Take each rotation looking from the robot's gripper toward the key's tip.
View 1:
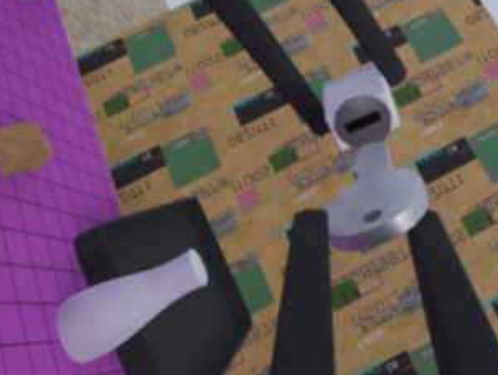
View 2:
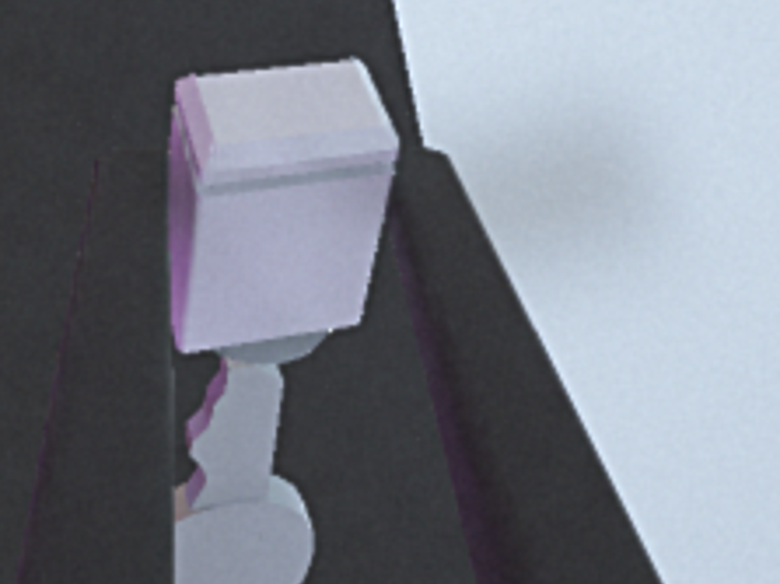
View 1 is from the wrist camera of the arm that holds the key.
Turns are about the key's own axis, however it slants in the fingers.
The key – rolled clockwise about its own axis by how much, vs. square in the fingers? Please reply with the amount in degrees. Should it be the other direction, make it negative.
-25.4
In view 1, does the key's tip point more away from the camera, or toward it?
Away
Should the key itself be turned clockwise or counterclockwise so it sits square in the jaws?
Clockwise
